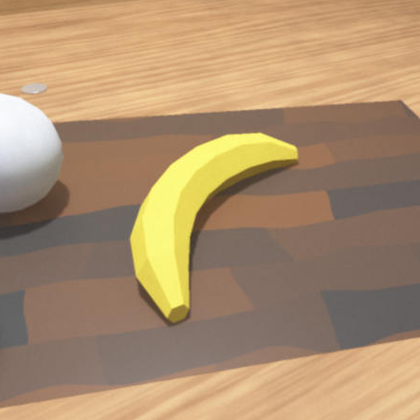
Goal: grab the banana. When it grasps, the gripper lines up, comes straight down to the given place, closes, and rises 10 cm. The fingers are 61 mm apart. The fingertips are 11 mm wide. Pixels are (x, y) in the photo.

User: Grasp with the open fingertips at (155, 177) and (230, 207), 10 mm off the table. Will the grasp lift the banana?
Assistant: Yes.
